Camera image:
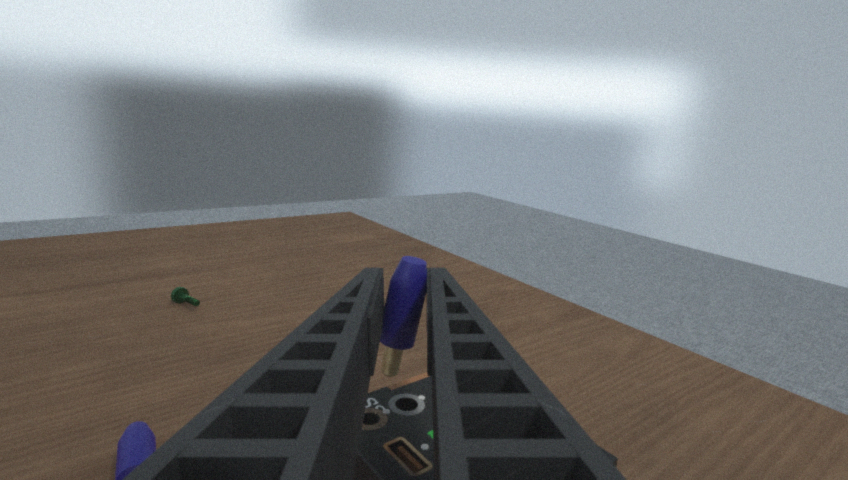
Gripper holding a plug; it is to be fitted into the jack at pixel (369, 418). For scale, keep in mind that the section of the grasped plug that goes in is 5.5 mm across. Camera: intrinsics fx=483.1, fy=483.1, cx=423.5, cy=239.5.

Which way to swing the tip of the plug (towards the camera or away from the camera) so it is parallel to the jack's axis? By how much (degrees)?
away, 1 degree
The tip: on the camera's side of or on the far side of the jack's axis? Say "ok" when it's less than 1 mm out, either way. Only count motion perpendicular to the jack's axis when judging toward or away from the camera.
far side
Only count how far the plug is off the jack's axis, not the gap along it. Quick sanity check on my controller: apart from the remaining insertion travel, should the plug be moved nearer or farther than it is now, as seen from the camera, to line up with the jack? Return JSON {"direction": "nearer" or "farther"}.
{"direction": "nearer"}
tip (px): [388, 373]
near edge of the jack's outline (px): [369, 425]
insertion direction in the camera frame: [-0.07, 0.96, 0.26]
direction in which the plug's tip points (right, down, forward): [-0.22, 0.95, 0.23]
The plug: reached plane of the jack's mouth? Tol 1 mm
no
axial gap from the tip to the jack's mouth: 9.6 mm
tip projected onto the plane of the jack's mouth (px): [387, 401]
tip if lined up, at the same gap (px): [371, 389]
